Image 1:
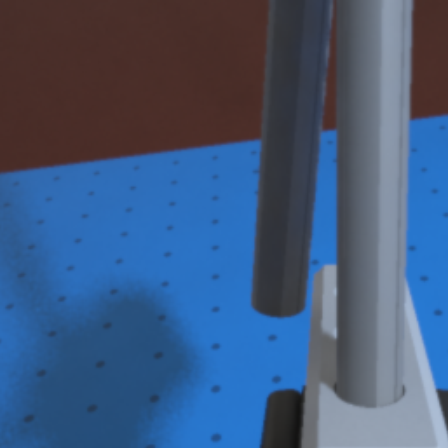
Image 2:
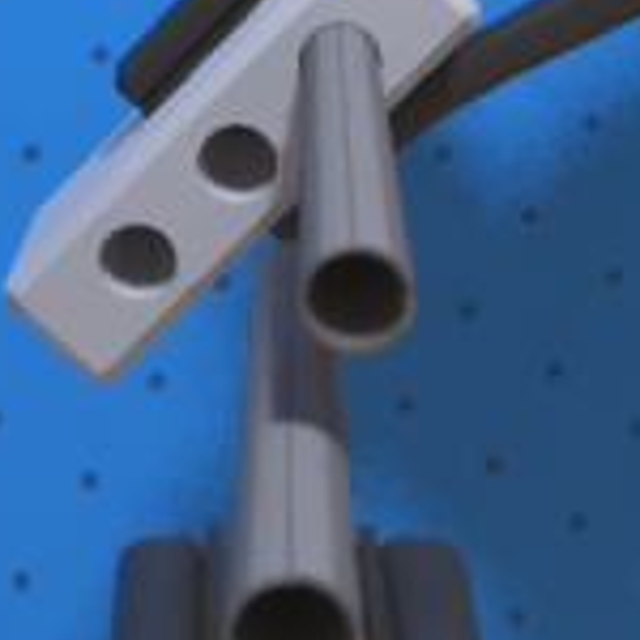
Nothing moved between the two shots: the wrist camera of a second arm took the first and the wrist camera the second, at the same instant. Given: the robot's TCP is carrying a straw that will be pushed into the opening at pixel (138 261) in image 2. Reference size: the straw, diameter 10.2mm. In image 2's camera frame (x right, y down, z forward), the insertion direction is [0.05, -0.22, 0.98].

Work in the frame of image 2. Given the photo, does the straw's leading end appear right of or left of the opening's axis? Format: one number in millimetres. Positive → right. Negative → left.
+21
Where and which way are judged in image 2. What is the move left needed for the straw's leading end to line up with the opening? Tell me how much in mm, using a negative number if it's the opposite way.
+21
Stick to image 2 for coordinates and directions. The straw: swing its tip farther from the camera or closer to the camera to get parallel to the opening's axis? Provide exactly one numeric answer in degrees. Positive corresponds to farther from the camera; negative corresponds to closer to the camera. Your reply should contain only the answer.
-8.2
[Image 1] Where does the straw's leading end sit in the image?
[278, 303]
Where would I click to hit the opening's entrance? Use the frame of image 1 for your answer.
[360, 291]
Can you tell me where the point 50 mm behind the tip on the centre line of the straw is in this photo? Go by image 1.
[299, 31]
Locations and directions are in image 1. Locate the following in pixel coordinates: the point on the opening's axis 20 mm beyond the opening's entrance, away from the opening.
[360, 196]
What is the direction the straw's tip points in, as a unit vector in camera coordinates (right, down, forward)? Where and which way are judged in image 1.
[-0.09, 0.94, 0.33]
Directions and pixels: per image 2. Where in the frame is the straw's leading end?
[291, 278]
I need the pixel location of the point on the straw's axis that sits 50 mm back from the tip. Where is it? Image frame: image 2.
[291, 387]
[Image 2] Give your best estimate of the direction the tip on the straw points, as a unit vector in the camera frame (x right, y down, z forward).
[0.04, -0.07, 1.00]
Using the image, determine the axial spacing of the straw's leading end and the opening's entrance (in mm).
3 mm
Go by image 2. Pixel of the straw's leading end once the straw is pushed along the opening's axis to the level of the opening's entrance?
[291, 269]
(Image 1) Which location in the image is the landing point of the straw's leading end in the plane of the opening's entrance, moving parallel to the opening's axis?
[278, 319]
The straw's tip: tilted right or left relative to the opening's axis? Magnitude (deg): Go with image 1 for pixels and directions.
Left, 5.2°
